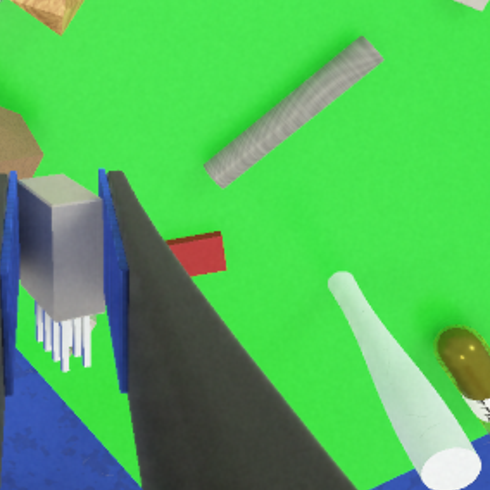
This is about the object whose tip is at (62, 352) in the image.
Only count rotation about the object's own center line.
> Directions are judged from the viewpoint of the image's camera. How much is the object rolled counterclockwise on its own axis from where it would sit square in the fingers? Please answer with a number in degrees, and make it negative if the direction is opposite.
21
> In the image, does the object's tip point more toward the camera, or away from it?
Away
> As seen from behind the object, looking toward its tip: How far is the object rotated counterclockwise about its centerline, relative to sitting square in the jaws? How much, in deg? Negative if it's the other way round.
21
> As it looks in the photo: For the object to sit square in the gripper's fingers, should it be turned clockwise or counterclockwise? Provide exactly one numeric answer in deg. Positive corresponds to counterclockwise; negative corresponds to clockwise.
-21
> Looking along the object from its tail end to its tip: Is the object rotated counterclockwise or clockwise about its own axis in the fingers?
Counterclockwise
